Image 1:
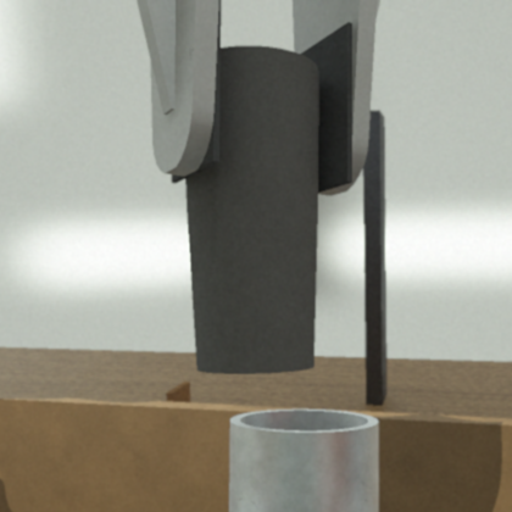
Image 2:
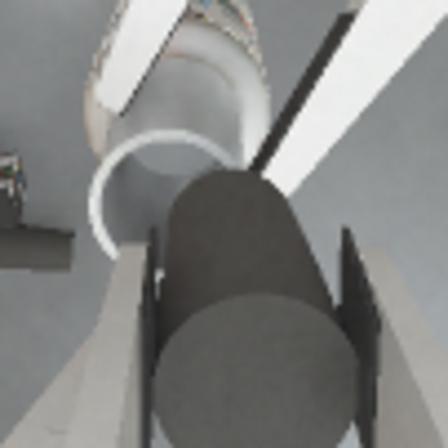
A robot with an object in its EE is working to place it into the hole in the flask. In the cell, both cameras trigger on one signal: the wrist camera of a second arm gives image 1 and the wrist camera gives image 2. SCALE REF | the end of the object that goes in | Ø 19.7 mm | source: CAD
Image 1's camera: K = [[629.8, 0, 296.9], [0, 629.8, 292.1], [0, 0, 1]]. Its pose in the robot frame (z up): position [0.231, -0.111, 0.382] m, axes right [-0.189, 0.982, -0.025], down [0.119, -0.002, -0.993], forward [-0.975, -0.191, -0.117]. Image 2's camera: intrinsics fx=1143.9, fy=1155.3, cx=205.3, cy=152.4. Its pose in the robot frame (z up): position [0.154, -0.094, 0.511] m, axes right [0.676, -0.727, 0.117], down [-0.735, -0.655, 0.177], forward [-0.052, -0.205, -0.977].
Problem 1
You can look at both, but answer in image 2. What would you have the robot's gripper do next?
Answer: Shift the object 8.6 mm left. Then guide it straight in.

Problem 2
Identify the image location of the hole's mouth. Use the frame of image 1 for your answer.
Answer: x=304, y=419

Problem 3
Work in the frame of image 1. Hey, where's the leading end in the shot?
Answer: x=255, y=367

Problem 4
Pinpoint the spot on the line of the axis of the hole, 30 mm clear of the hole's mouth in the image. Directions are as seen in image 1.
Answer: x=305, y=230

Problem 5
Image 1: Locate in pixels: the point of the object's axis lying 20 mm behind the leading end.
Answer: x=253, y=235

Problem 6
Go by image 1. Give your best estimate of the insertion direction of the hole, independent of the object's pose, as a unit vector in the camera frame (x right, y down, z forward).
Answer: [-0.01, 1.00, -0.04]

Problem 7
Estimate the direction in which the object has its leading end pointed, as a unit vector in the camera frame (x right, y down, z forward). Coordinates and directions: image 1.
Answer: [0.02, 1.00, -0.02]

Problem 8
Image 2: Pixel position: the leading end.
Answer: x=230, y=229

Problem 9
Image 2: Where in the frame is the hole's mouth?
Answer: x=169, y=207

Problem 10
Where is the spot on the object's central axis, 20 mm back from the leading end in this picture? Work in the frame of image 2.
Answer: x=240, y=289

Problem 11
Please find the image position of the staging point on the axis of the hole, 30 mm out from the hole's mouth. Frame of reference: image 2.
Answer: x=163, y=293

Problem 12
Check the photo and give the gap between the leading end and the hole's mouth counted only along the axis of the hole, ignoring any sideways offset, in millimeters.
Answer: 8.4

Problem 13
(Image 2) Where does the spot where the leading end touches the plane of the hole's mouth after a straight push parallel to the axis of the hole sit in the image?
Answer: x=229, y=208

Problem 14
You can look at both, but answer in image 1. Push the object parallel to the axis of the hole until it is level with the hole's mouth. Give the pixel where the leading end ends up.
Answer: x=255, y=423
